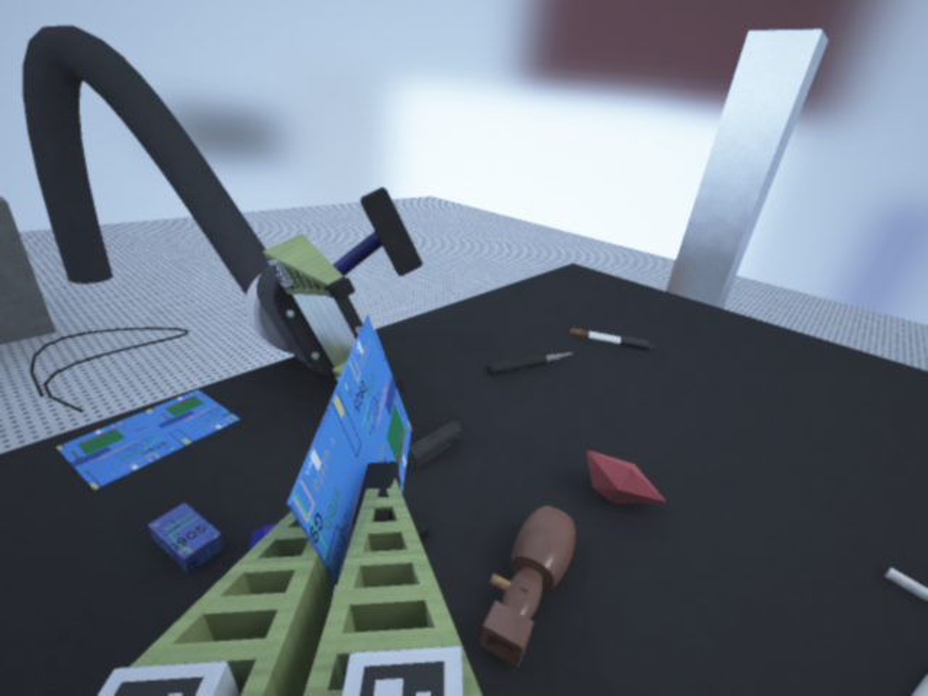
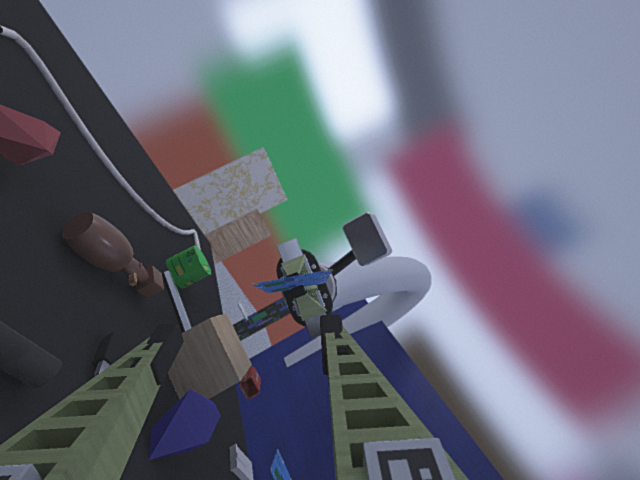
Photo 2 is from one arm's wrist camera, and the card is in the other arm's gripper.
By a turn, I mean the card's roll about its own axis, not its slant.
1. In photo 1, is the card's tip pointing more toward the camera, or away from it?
away
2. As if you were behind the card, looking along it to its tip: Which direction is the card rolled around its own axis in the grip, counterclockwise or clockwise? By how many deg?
counterclockwise, 11 deg
